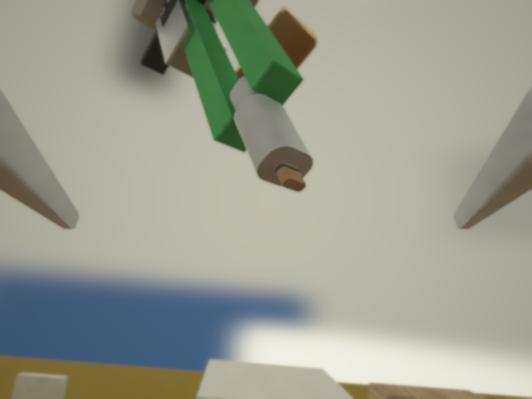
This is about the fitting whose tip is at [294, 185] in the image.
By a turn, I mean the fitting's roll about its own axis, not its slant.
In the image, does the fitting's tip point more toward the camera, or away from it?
Toward

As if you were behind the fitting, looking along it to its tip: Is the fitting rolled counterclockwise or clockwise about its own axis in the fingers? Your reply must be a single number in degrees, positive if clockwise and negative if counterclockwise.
0
